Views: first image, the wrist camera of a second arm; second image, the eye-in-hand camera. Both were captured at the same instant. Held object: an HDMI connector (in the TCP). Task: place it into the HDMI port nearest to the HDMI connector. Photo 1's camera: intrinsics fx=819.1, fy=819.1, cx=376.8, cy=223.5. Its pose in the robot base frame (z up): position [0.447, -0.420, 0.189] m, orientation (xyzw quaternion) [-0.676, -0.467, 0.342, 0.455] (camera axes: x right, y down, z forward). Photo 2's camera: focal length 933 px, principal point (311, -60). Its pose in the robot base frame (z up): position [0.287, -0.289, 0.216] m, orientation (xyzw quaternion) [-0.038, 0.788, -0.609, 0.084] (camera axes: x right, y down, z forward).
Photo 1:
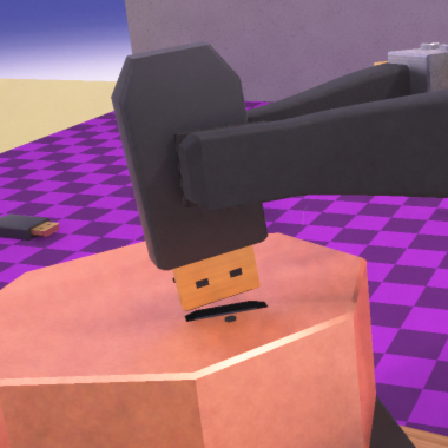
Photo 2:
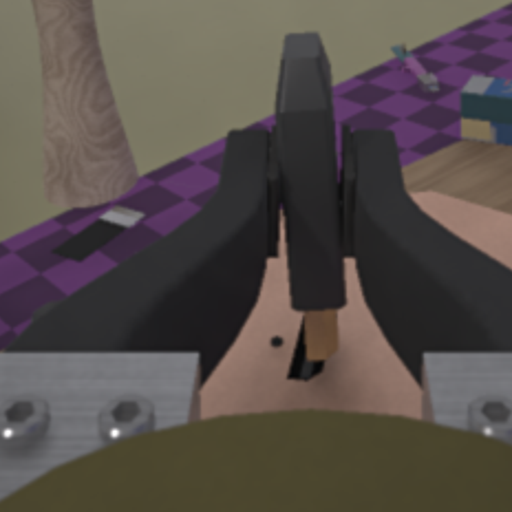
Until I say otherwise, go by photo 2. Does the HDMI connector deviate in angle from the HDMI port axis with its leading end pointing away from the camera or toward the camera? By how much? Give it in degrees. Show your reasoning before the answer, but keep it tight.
If it were straight, the HDMI connector would be seen about 52° from end-on
It's seen about 58° from end-on
Its rear end leans 58 - 52 = 6° away from the camera, so its leading end points toward the camera
So: toward, 6 deg
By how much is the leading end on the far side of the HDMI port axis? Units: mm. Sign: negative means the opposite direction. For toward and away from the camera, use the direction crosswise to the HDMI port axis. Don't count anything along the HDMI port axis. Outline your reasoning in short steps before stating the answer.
Photo 2: leading end at (323, 331), HDMI port at (311, 346)
Photo 1: leading end at (219, 295), HDMI port at (225, 309)
Let g be the gap along the axis, d the offset away from photo 2's camera, and s the offset to the right in photo 2
s ≈ 1.7 mm
In photo 2 it looks 2.0 mm out along the axis: 0.78 g + 0.62 d = 2.0
In photo 1 it looks -0.8 mm across the axis (right is positive): -0.96 d - 0.26 s = -0.8
Solving: g = 2.3 mm, d = 0.4 mm
So: +0.4
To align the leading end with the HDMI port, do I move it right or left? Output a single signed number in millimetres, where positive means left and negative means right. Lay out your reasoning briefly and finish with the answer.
Leading end at (323, 331), HDMI port at (311, 346)
Gap along the axis ≈ 2.3 mm
Pushed straight in, it lands at (323, 345)
Its miss has a component of 11.6 px right
Scale that way ≈ 6.78 px/mm
Offset = 11.6 / 6.78 = 1.7 mm
So: +1.7
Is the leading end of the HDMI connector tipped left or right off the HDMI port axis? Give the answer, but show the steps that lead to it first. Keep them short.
Leading end at (323, 331)
30 mm back along its center line: (308, 138)
If it were straight, that would be at (323, 146)
The difference has a component of 15.5 px left
At about 7.13 px/mm, that's 15.5 / 7.13 = 2.2 mm
Its rear end leans asin(2.2 / 30) = 4° that way, so its leading end points right
So: right
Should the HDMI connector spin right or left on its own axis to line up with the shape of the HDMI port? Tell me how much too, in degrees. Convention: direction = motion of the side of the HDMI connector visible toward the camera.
left, 9 deg
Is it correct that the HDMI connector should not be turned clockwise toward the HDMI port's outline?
No
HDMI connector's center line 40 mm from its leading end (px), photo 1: (173, 73)
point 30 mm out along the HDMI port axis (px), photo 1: (204, 143)
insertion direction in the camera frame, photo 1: [0.07, 0.96, 0.27]
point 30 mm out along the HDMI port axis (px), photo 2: (311, 162)
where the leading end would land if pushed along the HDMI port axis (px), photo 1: (221, 307)
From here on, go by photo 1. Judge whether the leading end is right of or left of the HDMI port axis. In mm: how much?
left, 0.8 mm
